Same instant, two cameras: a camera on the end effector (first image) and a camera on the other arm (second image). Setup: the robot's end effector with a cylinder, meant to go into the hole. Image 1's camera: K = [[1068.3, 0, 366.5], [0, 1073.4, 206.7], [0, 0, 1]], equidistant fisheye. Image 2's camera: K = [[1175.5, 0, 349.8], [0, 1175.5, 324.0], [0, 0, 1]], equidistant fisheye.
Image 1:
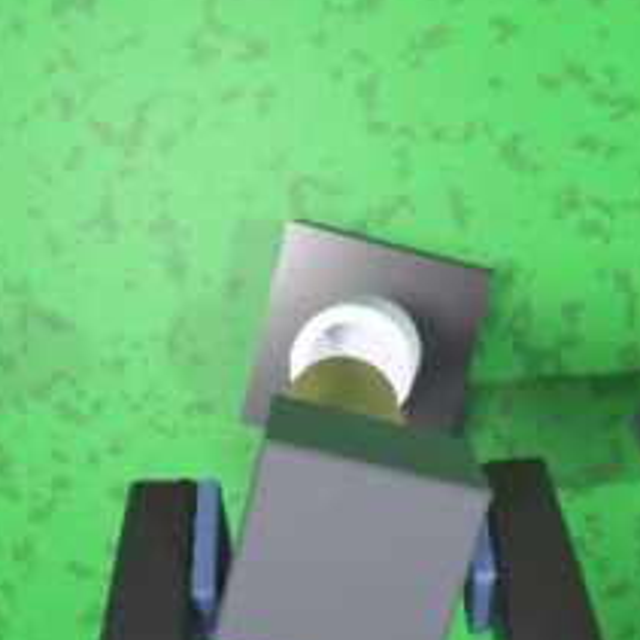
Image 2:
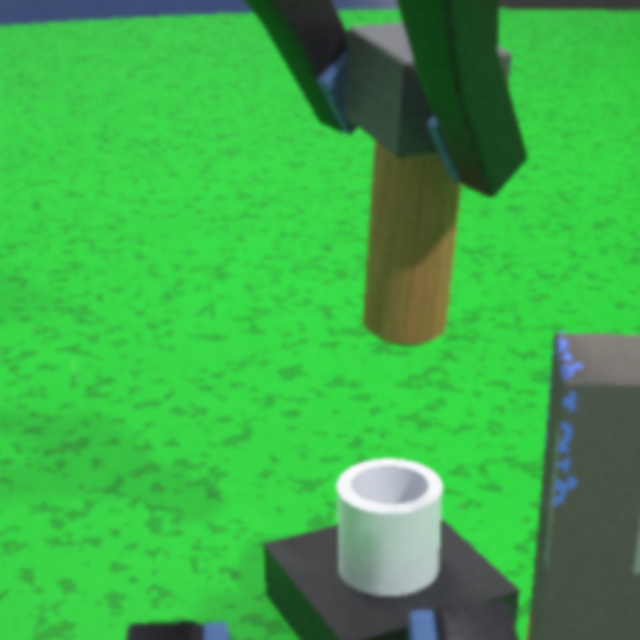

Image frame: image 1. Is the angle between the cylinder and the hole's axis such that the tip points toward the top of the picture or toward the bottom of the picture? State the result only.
Up

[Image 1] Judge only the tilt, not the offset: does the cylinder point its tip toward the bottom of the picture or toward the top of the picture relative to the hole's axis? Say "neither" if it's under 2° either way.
Up

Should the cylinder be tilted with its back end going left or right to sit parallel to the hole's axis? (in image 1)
Left

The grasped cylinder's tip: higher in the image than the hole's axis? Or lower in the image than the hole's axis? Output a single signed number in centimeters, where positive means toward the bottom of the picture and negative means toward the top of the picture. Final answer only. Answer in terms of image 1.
-0.01
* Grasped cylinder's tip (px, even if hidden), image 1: x=341, y=409
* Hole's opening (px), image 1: x=351, y=368
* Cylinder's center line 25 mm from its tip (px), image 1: x=343, y=458
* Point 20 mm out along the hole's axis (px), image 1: x=336, y=387
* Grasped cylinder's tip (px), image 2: x=403, y=329
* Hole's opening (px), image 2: x=389, y=484
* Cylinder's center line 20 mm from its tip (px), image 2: x=411, y=243
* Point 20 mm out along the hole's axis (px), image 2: x=391, y=403
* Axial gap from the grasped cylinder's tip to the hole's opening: 3.81 cm
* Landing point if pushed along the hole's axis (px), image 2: x=400, y=489
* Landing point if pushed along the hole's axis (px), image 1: x=368, y=367

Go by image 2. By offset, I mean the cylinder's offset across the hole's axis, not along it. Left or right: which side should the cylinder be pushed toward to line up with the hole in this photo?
left

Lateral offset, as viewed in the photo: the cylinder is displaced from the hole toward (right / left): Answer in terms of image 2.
Right
